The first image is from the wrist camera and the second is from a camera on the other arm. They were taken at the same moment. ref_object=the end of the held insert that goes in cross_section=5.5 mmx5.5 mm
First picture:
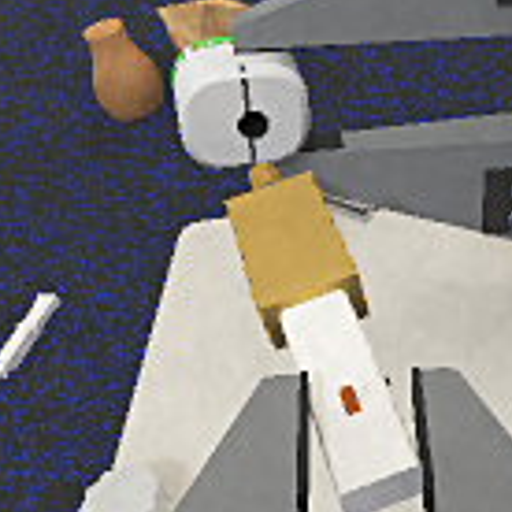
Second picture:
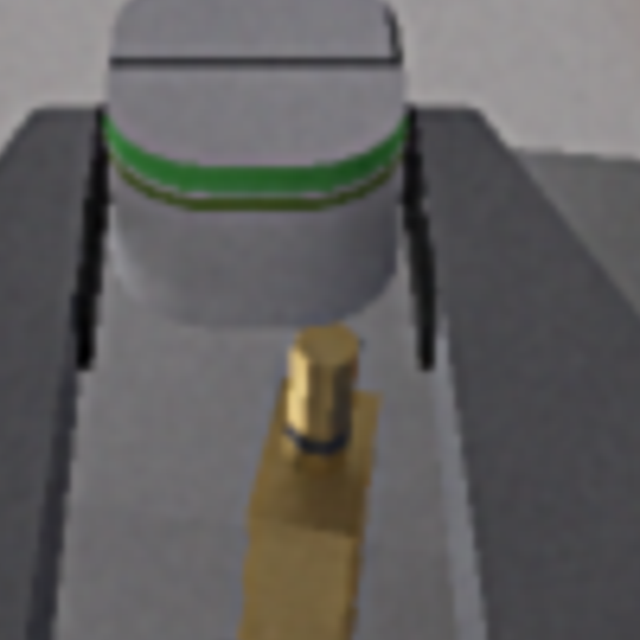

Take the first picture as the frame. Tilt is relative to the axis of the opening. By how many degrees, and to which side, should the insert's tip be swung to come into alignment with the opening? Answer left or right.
2 degrees, right
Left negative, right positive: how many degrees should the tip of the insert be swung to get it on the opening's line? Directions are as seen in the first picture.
2°
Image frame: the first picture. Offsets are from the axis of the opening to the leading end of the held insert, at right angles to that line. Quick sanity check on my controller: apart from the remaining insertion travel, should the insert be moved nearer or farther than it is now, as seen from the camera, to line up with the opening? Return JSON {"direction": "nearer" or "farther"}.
{"direction": "nearer"}
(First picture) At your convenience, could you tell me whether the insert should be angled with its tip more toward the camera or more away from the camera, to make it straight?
Toward
